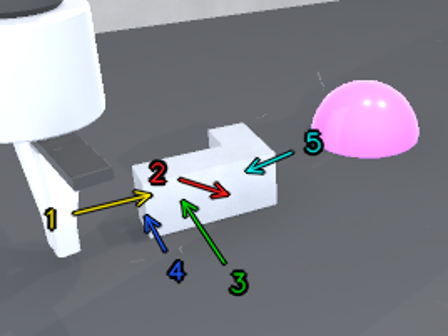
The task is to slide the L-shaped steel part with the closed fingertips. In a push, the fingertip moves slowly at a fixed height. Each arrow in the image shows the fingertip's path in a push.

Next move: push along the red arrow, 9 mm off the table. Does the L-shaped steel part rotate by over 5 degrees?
Yes
